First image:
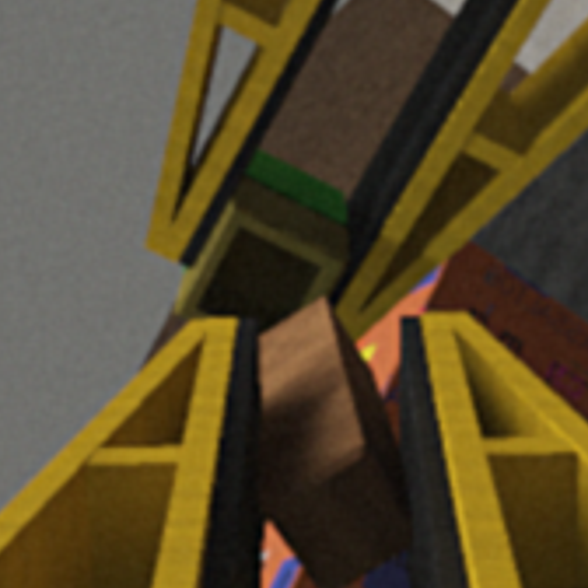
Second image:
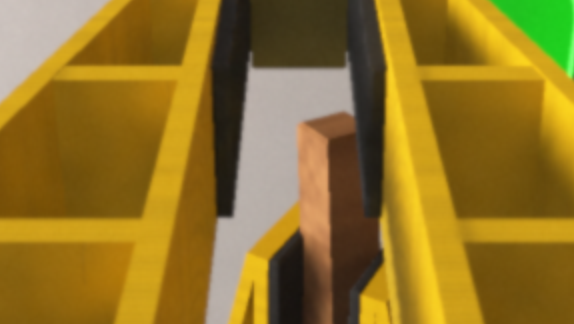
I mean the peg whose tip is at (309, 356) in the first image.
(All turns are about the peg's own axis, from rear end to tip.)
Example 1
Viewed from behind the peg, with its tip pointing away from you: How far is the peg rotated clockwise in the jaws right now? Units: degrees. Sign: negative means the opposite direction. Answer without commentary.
-31.1

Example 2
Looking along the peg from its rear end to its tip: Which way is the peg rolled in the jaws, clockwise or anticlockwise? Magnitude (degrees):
31.1° anticlockwise

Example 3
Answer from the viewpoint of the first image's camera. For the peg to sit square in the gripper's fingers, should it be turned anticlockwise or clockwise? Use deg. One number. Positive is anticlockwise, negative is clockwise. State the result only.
-31.1
